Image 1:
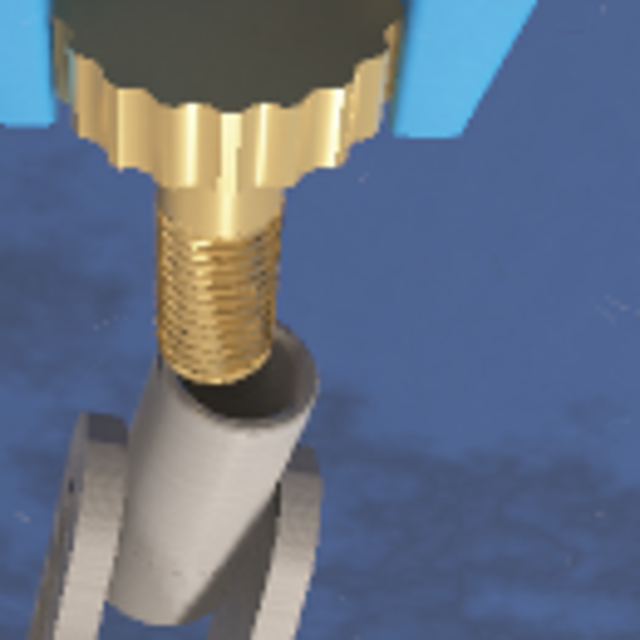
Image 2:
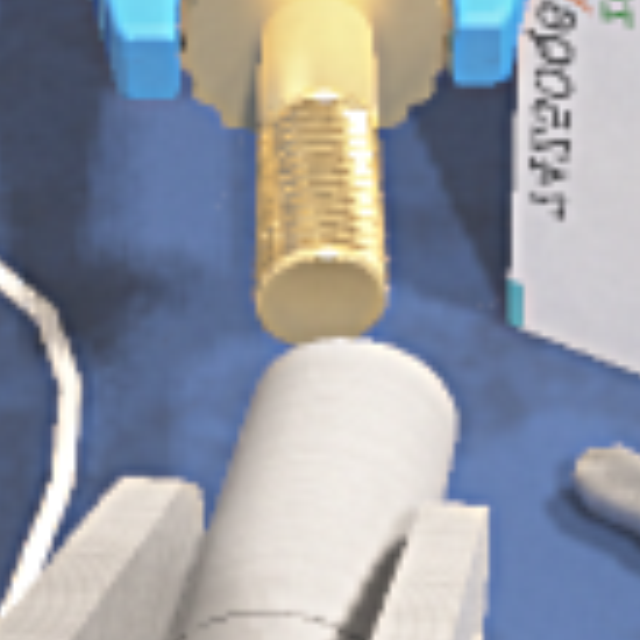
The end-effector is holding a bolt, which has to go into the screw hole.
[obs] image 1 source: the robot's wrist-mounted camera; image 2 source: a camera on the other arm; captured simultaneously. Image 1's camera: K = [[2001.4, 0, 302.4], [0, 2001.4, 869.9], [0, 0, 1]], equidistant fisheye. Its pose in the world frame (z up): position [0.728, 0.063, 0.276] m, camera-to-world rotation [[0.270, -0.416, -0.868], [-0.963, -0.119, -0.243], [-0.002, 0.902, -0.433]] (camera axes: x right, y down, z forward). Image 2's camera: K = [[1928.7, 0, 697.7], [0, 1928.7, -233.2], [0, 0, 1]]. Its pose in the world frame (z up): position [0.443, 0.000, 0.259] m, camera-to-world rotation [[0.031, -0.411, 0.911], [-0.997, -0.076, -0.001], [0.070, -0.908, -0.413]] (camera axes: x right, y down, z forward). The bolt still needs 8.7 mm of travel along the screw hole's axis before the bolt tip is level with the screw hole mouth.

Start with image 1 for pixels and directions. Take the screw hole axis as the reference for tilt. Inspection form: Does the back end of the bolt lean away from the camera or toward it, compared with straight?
The back end leans 6° toward the camera.
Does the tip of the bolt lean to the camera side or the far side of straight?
It leans to the far side, by 6°.
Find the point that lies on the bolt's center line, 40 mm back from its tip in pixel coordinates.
(224, 59)
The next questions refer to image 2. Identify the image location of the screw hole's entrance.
(355, 415)
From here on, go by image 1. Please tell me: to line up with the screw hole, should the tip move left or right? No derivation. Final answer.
Right
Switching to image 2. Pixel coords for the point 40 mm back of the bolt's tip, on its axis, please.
(317, 34)
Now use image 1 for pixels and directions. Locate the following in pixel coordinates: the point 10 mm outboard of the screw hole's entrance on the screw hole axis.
(263, 306)
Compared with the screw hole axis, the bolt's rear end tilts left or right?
Left
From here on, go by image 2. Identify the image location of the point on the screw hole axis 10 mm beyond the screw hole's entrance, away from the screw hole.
(376, 335)
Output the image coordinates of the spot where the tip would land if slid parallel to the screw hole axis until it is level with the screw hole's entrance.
(299, 372)
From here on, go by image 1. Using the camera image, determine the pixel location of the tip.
(214, 339)
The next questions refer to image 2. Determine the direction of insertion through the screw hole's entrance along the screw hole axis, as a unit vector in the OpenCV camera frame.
[-0.03, 0.42, -0.91]
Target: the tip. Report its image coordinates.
(321, 303)
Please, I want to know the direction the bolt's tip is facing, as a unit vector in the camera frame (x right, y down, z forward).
[0.18, 0.48, -0.86]
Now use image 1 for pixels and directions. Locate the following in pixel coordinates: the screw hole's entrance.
(239, 365)
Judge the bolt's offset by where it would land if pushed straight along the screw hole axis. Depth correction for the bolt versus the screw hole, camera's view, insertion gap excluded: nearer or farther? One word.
farther
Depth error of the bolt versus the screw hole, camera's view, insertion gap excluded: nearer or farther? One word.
nearer
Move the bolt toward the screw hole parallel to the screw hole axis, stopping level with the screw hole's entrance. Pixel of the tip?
(195, 390)
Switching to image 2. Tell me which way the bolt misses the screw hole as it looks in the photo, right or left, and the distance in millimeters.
Left, 5.5 millimeters
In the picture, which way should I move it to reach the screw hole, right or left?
right
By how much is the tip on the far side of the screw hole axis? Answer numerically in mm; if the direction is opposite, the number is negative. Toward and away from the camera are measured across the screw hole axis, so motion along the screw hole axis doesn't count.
-3.2
